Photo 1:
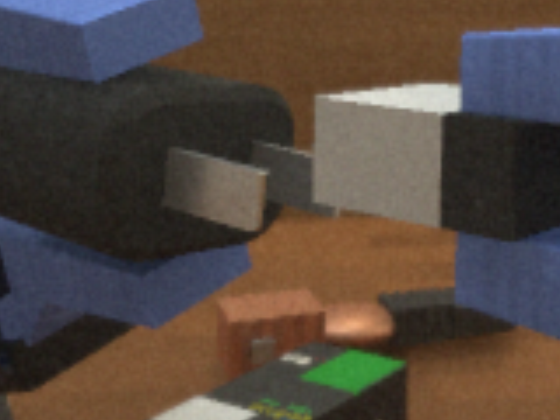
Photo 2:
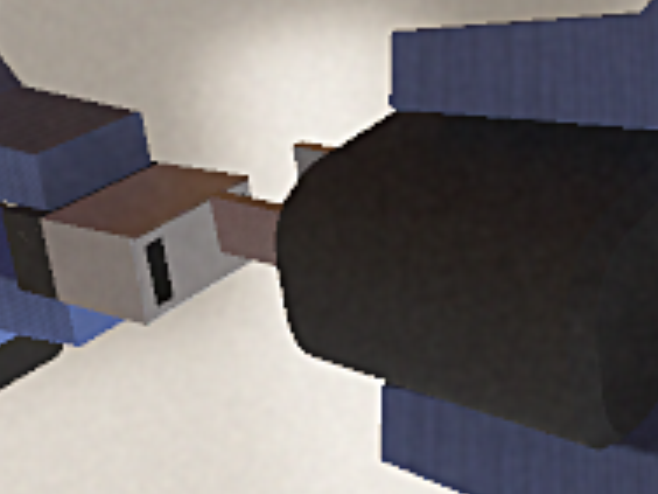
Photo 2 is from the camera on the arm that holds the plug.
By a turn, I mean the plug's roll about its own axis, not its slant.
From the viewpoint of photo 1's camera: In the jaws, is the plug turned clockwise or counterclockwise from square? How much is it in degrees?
clockwise, 20°

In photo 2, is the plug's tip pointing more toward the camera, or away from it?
away

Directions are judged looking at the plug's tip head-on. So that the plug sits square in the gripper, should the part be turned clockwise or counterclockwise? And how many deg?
counterclockwise, 20°

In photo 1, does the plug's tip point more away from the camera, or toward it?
toward

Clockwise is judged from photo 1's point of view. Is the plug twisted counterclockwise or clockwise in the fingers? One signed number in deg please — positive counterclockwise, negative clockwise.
-20
